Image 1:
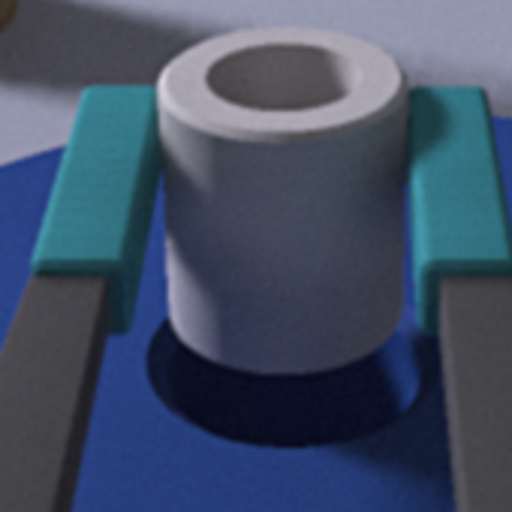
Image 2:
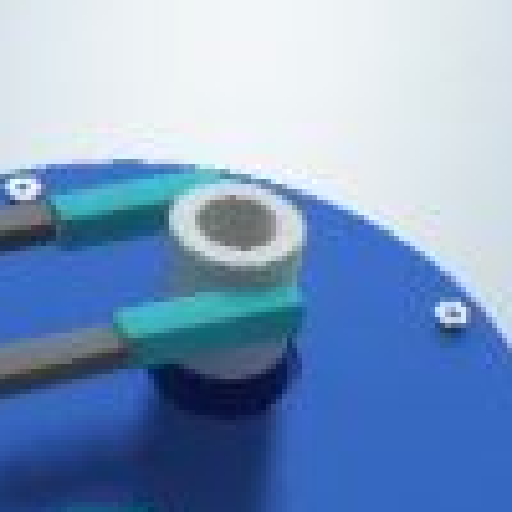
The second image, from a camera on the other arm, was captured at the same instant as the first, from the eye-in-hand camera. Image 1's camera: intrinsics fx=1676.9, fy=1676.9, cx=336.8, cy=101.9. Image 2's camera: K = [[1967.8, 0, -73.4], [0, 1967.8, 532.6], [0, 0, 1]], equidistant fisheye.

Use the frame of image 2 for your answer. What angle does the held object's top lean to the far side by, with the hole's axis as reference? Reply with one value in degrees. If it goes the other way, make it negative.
0

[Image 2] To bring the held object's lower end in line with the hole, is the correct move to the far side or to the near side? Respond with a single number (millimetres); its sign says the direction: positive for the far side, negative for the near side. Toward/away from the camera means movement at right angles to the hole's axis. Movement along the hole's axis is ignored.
-1

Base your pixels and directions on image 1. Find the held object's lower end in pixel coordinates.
[286, 304]

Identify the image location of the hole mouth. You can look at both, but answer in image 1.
[293, 354]

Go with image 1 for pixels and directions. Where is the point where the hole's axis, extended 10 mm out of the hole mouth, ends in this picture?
[292, 267]

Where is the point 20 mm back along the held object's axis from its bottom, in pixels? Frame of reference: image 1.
[283, 119]

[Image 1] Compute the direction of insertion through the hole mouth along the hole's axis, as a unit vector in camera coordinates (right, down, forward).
[0.00, 0.89, 0.46]

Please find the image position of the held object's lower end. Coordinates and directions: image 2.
[222, 332]

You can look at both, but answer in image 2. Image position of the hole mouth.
[219, 359]

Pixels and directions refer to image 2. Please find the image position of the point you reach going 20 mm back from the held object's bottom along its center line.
[234, 243]

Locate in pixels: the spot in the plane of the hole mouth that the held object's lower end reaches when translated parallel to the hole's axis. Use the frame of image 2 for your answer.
[218, 357]

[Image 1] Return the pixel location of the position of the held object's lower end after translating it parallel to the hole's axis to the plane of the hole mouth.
[287, 353]
